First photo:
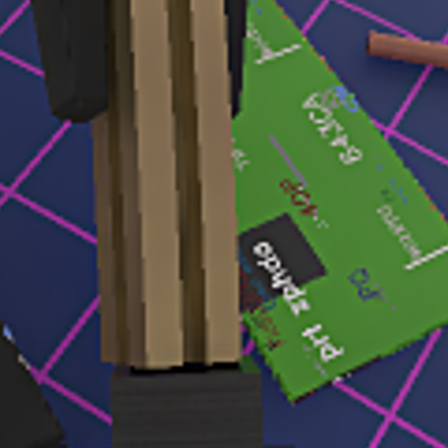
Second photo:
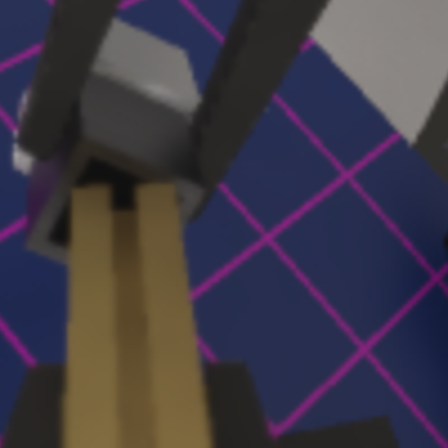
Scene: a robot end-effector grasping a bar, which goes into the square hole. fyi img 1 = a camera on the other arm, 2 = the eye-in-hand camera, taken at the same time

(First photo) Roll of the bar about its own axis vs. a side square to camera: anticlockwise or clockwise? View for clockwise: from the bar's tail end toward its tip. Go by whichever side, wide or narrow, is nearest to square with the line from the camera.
anticlockwise
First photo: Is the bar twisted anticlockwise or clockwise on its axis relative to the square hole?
anticlockwise
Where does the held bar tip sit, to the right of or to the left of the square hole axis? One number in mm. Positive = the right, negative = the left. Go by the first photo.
-1
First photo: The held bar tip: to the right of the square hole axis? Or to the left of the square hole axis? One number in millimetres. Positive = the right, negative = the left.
-1
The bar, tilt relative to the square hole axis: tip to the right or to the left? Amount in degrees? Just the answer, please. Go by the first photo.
0 degrees
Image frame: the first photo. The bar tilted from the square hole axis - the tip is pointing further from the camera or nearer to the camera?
nearer
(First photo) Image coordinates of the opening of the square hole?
[184, 365]
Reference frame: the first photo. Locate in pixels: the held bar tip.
[170, 361]
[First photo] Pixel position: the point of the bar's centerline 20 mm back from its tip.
[161, 154]
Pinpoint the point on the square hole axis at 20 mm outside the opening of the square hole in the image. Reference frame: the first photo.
[176, 156]
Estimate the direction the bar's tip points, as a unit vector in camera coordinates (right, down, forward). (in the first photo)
[0.04, 1.00, 0.08]
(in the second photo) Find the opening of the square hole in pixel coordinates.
[114, 218]
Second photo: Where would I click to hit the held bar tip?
[124, 230]
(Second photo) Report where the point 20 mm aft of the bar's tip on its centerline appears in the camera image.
[130, 344]
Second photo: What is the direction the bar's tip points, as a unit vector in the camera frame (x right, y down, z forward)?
[0.06, -0.50, 0.87]
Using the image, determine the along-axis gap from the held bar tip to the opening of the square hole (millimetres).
0 mm
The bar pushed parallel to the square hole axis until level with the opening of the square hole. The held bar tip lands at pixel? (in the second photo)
[124, 228]
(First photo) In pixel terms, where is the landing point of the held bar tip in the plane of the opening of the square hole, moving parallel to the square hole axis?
[170, 365]
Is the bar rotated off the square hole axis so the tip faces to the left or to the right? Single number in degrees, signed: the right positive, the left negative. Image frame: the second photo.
1
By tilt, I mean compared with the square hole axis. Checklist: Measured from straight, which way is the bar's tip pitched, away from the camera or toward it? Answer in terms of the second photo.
The tip is pitched 2° toward the camera.
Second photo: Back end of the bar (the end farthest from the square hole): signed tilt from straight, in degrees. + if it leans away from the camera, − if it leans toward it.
2°
